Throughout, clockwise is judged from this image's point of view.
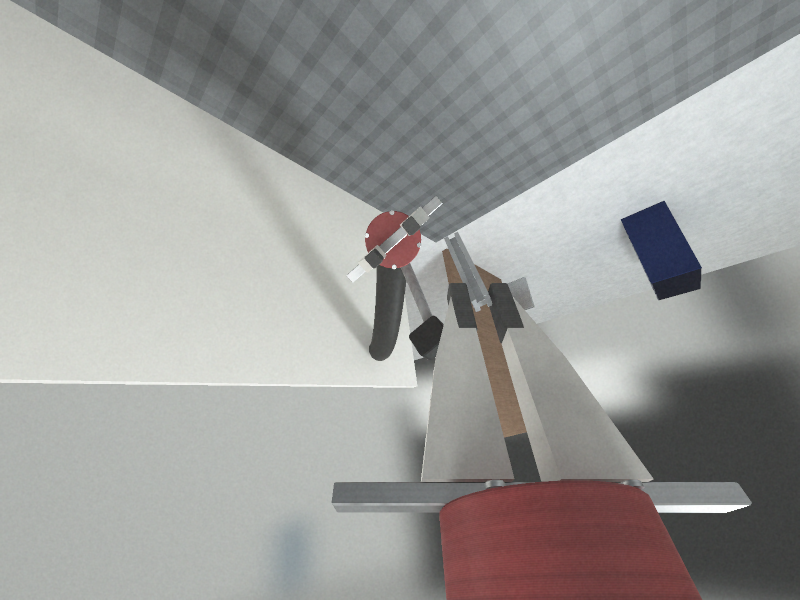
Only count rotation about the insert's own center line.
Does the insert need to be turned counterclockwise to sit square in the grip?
no
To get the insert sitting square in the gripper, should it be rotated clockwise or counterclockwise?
clockwise
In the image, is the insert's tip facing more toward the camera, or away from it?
away
